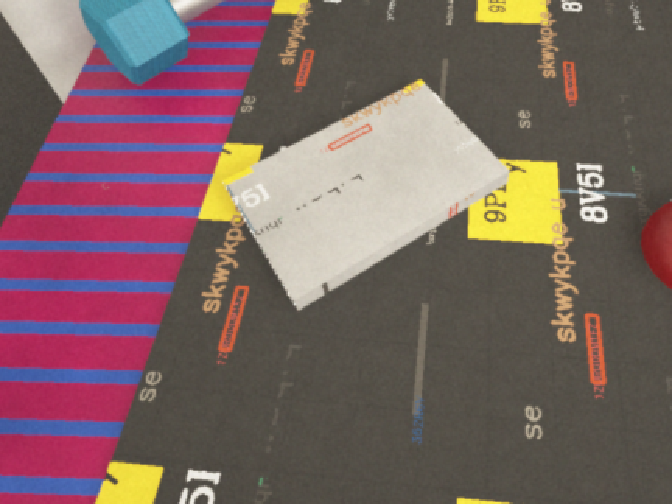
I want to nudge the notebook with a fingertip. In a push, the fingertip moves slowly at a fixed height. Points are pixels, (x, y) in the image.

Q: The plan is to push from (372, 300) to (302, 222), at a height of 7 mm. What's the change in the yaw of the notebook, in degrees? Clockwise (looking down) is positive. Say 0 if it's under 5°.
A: 25
